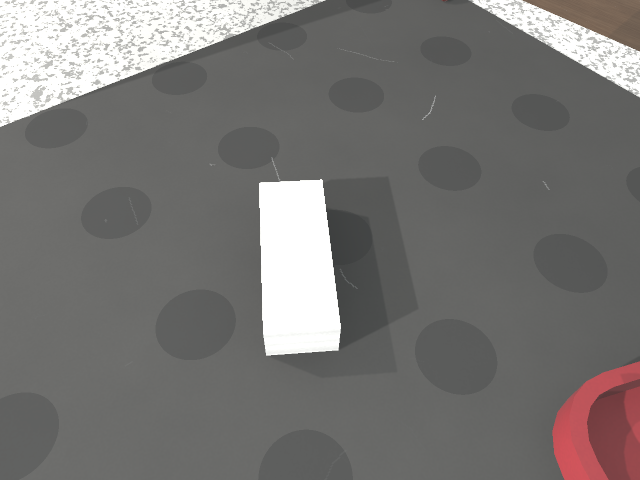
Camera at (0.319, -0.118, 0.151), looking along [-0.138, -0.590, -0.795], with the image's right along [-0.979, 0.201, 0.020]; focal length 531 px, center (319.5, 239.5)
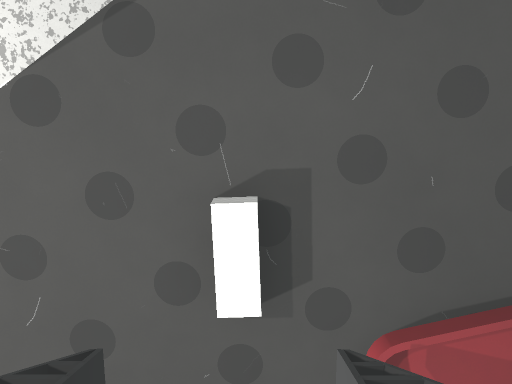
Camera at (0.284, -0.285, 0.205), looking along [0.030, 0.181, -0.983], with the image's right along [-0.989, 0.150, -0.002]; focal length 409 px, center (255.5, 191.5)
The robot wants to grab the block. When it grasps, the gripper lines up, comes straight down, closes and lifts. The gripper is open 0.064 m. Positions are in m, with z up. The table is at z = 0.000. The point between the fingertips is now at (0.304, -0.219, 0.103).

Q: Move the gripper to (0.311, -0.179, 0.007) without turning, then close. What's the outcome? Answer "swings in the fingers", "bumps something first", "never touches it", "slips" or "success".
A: never touches it
